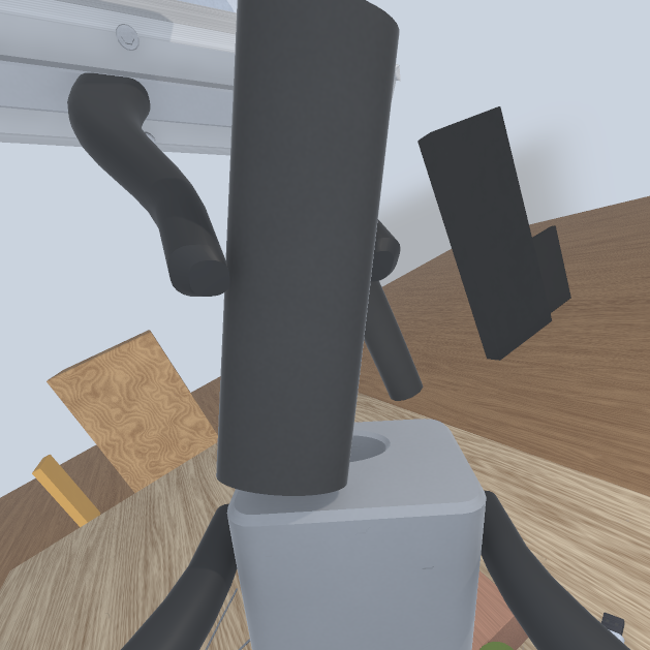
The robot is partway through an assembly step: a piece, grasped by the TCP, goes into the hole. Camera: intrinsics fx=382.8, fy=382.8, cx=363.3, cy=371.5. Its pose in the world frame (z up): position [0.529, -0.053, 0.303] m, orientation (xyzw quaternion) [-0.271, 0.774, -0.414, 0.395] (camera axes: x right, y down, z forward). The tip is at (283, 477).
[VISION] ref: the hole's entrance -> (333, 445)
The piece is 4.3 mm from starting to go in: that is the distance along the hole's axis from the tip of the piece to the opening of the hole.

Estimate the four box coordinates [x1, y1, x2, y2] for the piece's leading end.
[216, 462, 346, 495]

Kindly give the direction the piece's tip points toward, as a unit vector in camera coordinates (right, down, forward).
[-0.11, 0.98, 0.19]

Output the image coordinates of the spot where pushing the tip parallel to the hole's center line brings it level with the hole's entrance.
(285, 497)

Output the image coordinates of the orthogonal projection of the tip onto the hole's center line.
(332, 429)

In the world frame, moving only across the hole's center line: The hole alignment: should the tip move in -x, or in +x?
+x

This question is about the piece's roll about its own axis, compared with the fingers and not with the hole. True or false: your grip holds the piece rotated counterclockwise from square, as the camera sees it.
False

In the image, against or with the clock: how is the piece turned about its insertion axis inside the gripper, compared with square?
with the clock

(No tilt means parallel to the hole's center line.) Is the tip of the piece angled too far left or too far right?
Too far left

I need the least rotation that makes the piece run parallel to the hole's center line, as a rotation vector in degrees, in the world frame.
[-11, -2, -3]

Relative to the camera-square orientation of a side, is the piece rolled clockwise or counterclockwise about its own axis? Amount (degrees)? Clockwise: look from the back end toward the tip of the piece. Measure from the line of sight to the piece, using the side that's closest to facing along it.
4° clockwise

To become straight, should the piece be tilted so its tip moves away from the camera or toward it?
It should be tilted so its tip moves away from the camera.

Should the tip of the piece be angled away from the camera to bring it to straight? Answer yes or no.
yes

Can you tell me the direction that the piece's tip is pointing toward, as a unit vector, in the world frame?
[0.13, 0.50, -0.86]

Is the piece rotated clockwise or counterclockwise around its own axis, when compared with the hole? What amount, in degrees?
2° counterclockwise

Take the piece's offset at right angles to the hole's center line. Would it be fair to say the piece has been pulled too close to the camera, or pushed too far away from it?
pulled

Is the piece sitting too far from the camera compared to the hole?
No

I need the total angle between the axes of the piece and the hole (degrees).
12
